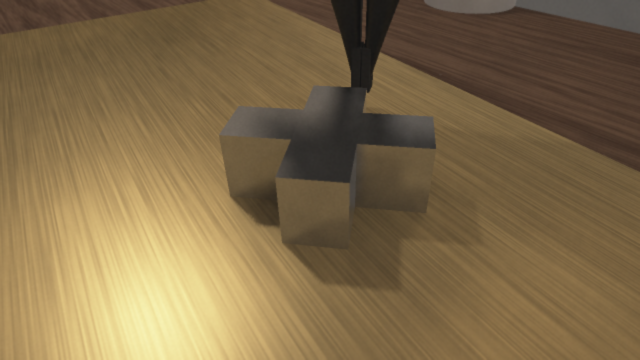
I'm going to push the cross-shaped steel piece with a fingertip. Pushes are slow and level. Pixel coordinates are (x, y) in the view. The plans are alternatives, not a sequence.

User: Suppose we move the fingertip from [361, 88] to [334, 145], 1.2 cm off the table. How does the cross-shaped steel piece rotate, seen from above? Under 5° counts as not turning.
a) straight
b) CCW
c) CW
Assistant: a

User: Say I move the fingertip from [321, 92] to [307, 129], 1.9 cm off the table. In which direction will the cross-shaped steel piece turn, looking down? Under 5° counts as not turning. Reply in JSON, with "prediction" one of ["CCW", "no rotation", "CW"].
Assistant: {"prediction": "CCW"}

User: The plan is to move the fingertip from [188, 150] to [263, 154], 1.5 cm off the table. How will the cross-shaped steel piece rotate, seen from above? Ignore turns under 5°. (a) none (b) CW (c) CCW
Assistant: a

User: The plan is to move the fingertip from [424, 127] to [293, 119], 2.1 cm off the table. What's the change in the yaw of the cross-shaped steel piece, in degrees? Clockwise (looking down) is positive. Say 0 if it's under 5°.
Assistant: -40

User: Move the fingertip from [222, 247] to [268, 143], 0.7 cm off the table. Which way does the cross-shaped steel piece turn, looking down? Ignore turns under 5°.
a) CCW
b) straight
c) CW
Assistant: c

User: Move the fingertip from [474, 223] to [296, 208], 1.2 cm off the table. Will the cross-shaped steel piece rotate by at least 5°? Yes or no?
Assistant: Yes
